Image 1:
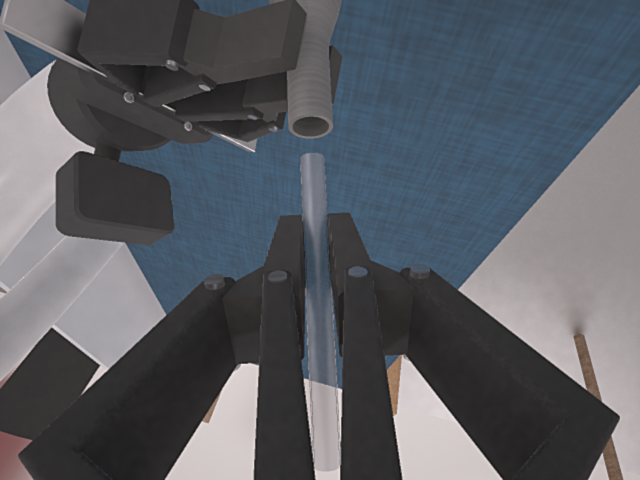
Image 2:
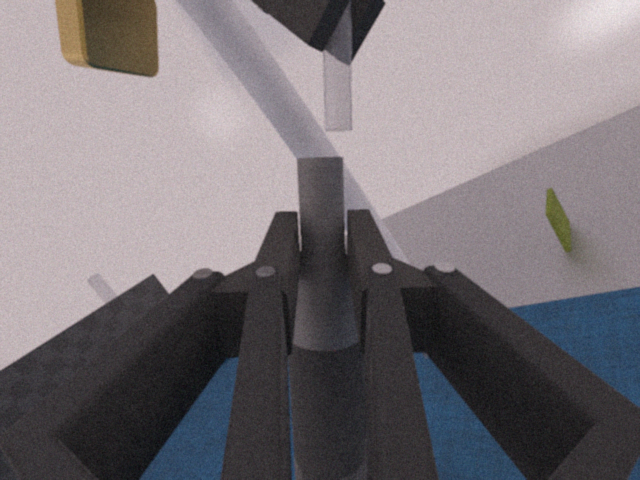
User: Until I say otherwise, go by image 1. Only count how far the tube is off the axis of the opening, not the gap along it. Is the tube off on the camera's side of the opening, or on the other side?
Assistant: the other side
